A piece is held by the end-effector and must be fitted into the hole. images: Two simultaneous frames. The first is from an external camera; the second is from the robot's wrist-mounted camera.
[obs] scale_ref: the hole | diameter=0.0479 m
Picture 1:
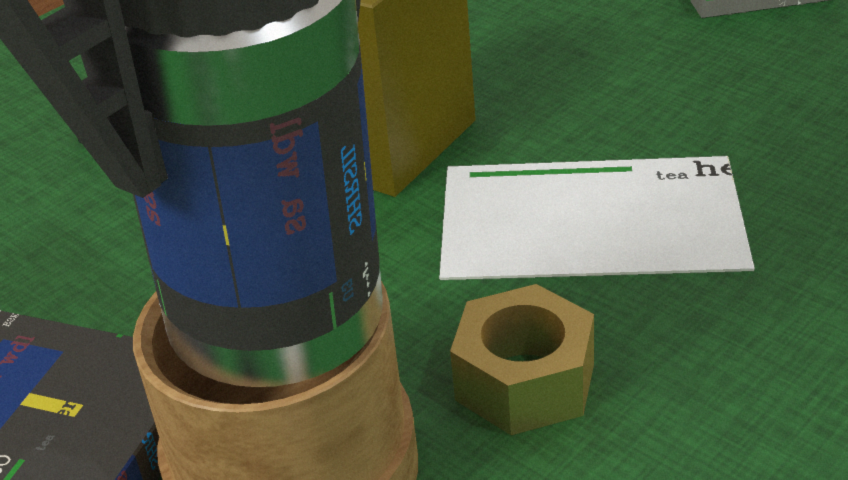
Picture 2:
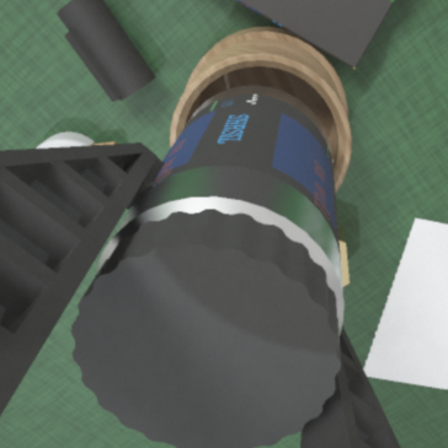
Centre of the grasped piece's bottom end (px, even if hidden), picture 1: (275, 315)
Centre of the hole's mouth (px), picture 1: (261, 317)
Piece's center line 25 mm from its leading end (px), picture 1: (260, 224)
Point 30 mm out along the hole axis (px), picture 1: (237, 205)
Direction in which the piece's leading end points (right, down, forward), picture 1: [0.05, 0.77, 0.64]
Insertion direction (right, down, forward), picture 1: [0.08, 0.79, 0.61]
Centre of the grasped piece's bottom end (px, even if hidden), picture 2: (256, 159)
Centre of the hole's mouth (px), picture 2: (260, 148)
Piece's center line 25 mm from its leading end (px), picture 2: (248, 192)
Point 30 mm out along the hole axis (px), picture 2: (255, 183)
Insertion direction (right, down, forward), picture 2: [-0.01, -0.47, 0.88]
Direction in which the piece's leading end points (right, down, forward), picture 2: [0.03, -0.50, 0.87]
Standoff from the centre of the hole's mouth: 1.2 mm
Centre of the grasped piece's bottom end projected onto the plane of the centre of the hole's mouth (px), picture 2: (257, 158)
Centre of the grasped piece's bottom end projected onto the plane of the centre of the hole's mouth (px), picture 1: (276, 319)
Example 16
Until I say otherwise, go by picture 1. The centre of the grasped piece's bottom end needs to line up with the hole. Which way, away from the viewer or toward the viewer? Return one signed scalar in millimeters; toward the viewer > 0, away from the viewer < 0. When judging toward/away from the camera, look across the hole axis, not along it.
-1.5
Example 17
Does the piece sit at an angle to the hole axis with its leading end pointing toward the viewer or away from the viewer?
Away
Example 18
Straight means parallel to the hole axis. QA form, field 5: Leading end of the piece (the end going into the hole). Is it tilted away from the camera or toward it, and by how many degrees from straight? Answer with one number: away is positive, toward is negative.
2.3°
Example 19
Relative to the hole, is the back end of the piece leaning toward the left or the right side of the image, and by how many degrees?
Toward the right side, 1.7 degrees
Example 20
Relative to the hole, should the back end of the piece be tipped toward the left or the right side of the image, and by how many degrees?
Toward the left side, 1.7 degrees
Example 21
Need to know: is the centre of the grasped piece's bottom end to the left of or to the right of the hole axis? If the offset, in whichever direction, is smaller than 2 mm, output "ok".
Right
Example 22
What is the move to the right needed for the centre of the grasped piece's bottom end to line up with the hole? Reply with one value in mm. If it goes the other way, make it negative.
-3.1
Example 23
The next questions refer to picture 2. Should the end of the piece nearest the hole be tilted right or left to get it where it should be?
left
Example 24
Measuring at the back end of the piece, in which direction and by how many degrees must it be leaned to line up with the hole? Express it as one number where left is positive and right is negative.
-1.8°
